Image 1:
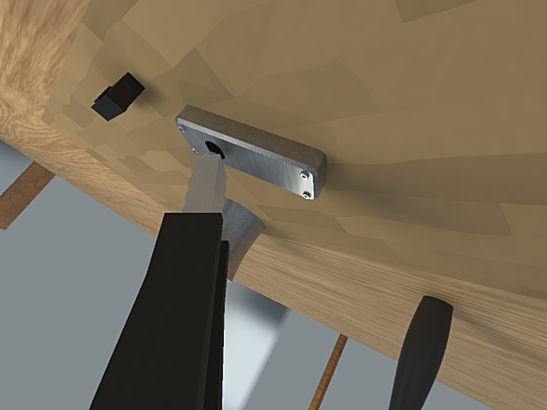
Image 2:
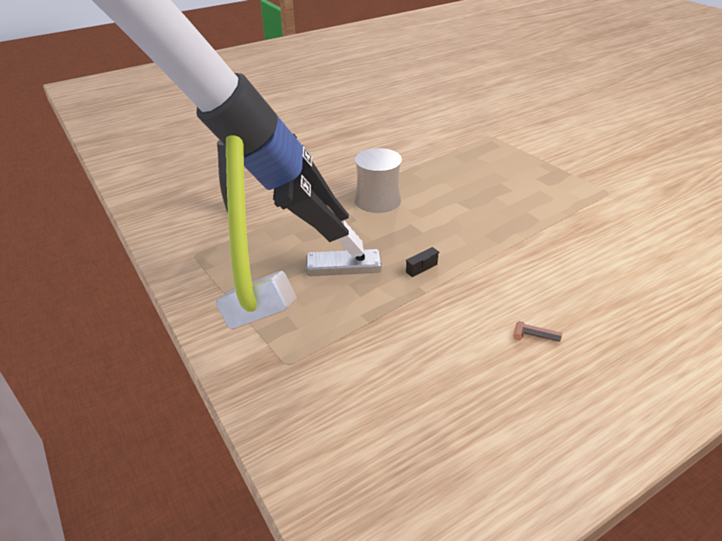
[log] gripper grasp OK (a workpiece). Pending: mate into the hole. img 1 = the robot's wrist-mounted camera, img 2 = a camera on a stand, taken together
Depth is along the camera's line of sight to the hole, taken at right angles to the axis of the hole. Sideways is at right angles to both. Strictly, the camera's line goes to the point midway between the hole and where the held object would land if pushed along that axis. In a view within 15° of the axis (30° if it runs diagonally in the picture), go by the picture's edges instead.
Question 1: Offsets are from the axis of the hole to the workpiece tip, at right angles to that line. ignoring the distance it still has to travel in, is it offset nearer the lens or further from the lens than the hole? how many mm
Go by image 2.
further from the lens, 3.2 mm
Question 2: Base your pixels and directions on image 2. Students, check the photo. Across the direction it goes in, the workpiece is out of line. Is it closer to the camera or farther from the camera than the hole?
Farther
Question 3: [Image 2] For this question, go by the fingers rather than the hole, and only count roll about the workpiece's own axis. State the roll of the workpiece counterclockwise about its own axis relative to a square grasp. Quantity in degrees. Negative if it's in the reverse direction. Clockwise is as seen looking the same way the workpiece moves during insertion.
4
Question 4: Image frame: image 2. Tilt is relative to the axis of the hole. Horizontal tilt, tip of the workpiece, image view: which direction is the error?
Right
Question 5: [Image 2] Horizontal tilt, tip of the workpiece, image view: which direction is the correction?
Left
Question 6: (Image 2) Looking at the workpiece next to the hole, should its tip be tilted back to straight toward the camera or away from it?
Its tip should be tilted back toward the camera.
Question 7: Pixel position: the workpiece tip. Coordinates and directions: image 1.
(212, 159)
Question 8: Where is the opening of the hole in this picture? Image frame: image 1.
(215, 150)
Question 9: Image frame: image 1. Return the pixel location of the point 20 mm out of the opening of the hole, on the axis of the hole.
(194, 179)
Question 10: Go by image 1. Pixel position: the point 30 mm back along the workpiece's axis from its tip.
(205, 204)
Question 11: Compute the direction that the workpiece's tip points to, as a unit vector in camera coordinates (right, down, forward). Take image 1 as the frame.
[0.00, -0.81, 0.59]
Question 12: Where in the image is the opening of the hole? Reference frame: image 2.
(360, 256)
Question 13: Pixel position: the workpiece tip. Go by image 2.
(360, 252)
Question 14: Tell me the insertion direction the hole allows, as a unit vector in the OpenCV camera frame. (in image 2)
[0.01, 0.78, 0.63]
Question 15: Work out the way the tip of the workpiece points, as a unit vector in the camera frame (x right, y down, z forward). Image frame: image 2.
[0.50, 0.53, 0.68]
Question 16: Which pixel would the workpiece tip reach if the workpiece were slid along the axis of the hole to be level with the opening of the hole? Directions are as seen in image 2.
(360, 255)
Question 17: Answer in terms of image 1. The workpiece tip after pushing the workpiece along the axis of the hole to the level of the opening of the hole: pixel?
(216, 153)
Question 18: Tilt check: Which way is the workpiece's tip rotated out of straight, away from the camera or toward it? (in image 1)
The tip is rotated 26° away from the camera.
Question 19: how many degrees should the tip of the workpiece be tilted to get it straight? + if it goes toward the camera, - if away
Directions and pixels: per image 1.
+26°
